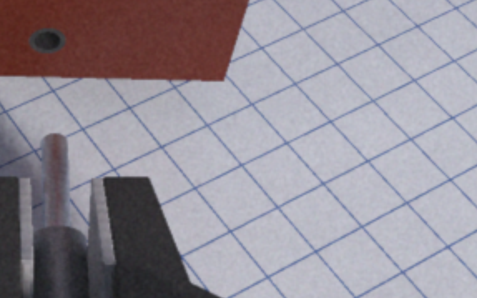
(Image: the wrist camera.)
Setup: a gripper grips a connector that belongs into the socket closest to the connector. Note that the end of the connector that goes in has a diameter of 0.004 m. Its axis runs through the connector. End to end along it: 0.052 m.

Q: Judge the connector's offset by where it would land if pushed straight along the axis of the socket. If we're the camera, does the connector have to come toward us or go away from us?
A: away from us
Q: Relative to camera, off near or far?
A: Near
